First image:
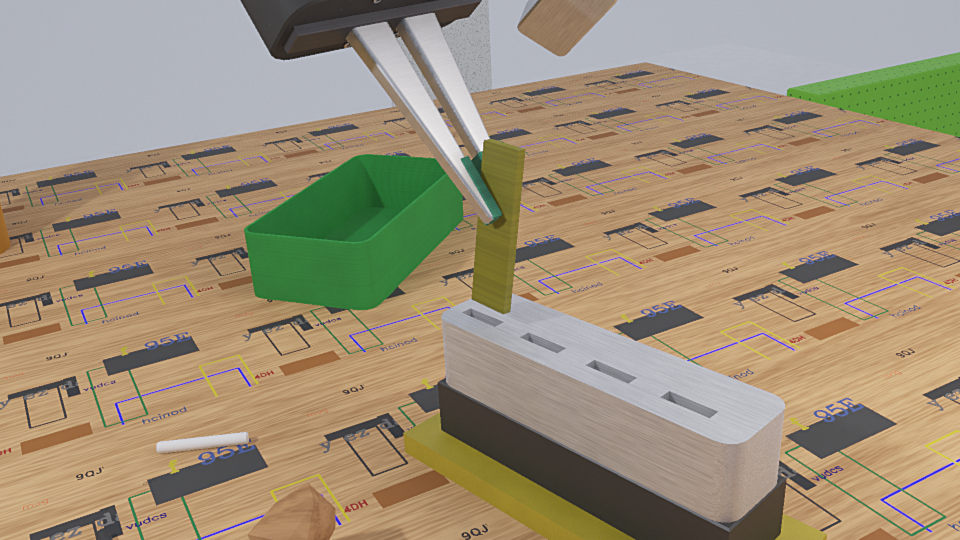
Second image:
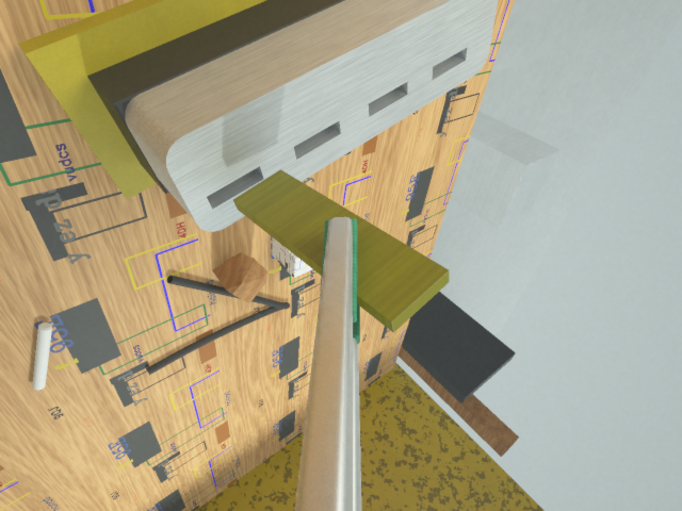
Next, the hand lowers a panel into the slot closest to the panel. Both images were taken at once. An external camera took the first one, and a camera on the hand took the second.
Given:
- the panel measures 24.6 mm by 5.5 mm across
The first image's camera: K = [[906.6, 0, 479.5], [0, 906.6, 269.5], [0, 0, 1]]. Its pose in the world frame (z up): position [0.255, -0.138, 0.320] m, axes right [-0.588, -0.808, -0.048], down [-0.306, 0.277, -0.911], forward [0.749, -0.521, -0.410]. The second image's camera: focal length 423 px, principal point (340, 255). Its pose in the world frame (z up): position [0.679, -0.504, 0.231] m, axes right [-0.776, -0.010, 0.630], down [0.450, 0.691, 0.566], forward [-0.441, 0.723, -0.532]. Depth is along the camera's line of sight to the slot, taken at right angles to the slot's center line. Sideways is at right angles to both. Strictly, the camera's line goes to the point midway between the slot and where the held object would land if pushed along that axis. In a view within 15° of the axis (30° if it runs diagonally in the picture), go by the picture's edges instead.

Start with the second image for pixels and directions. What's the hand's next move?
Swing the panel's rear end 5 deg down in the image and 6 deg away from the camera, pivoting on its tip. Shift the panel 6 mm down in the image and 2 mm toward the camera. Then push it straight in.
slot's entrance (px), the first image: (482, 317)
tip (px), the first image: (490, 306)
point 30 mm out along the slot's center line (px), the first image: (479, 267)
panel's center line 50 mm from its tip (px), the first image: (497, 218)
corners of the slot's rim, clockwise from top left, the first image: (461, 312), (470, 308), (504, 322), (494, 326)
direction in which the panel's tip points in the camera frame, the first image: [-0.07, 0.93, 0.36]
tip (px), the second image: (259, 189)
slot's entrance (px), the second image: (236, 187)
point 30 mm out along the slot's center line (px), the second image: (274, 224)
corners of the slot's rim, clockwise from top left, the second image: (206, 196), (259, 166), (264, 178), (212, 209)
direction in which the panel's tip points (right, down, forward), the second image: [-0.65, -0.46, 0.61]
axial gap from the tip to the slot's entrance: 9 mm
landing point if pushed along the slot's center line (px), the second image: (248, 179)
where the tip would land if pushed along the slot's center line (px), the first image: (491, 320)
